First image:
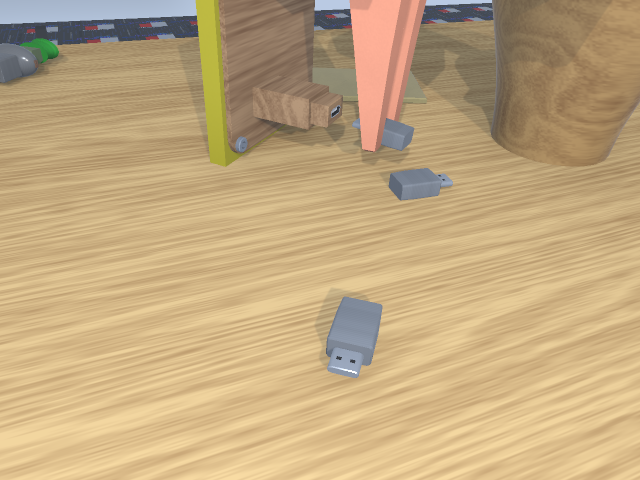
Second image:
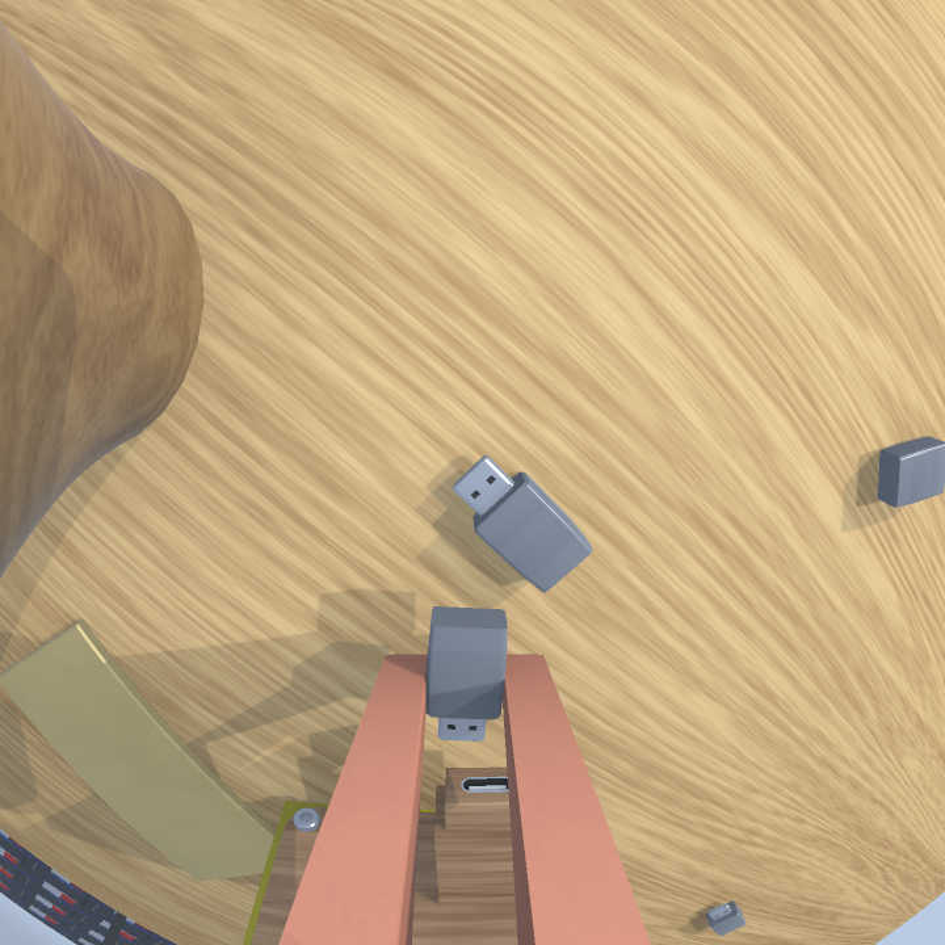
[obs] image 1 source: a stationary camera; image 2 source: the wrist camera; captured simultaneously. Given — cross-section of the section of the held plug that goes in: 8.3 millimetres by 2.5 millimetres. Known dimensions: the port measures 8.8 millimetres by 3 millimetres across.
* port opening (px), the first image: (335, 111)
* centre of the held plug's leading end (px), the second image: (461, 737)
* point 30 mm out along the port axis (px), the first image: (401, 126)
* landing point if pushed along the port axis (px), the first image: (339, 117)
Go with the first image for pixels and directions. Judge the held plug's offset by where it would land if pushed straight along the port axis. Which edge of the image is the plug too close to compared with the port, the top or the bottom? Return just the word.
bottom
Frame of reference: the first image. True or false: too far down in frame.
True
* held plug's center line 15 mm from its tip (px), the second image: (465, 668)
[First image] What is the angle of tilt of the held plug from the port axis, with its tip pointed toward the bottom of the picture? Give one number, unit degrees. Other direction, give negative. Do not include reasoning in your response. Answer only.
-5
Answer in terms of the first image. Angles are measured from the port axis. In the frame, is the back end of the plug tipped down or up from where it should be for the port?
down
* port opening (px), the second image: (487, 784)
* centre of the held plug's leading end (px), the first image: (356, 121)
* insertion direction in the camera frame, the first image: [-0.90, -0.29, 0.34]
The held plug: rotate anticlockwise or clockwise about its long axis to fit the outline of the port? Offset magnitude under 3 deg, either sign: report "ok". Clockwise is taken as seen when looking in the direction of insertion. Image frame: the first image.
ok
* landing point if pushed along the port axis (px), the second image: (461, 767)
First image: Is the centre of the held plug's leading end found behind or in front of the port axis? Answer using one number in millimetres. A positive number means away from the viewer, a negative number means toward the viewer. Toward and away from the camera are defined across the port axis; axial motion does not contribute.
6.1
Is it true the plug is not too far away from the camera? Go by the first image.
No
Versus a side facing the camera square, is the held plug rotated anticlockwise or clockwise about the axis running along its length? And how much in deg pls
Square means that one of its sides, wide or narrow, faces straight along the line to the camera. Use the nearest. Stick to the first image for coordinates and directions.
anticlockwise, 25 deg
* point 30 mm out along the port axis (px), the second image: (492, 654)
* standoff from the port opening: 8.1 mm
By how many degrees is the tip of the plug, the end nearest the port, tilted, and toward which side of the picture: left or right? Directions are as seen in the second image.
3° to the left
